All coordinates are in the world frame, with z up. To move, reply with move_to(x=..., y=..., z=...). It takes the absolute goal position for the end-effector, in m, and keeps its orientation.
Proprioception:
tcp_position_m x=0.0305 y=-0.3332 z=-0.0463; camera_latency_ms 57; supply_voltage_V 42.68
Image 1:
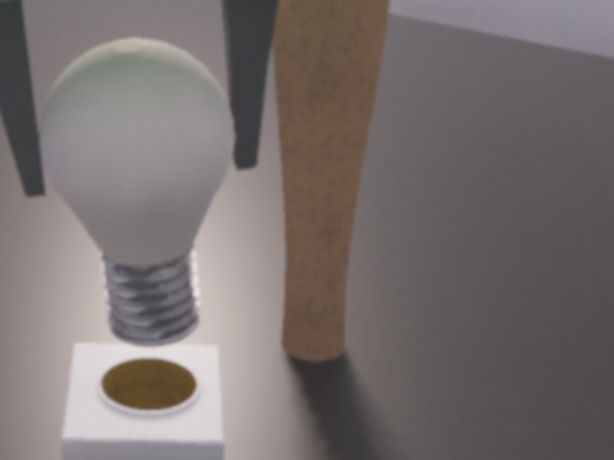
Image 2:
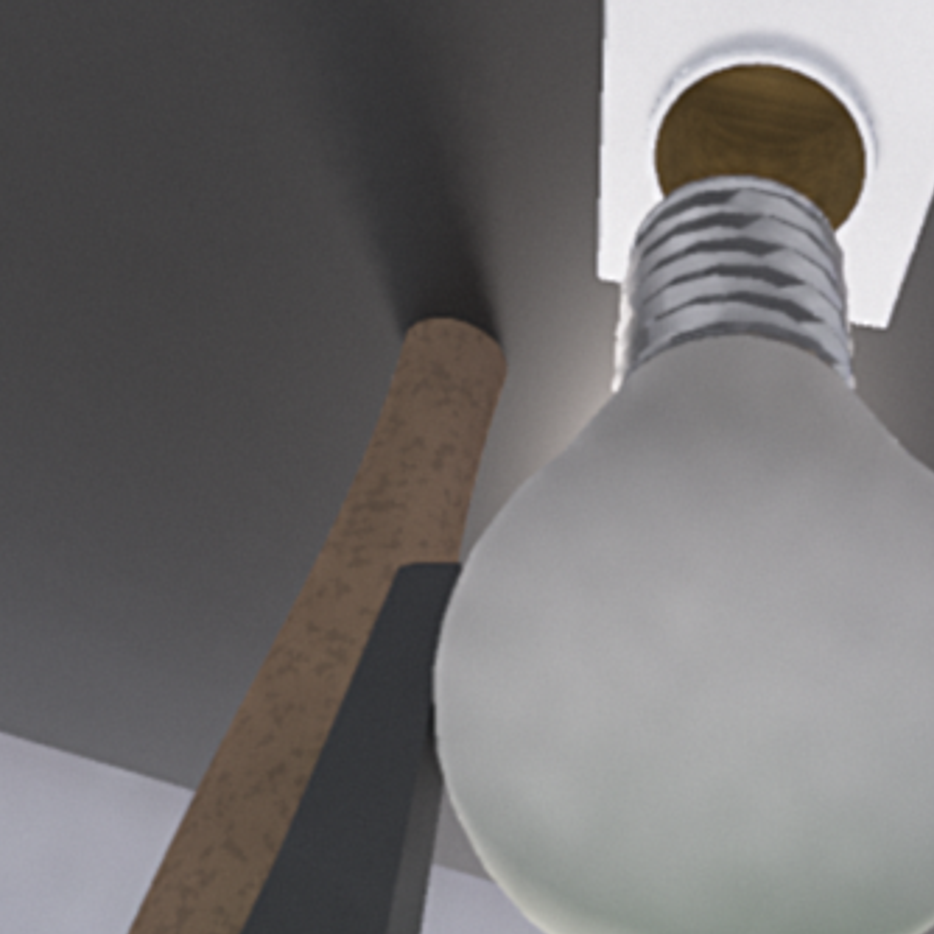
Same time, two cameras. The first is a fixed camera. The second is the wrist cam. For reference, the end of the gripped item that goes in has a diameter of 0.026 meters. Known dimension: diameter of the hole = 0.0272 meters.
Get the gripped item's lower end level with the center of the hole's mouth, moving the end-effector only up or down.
move_to(x=0.0305, y=-0.3332, z=-0.0653)
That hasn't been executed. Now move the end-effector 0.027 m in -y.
move_to(x=0.0305, y=-0.3602, z=-0.0463)
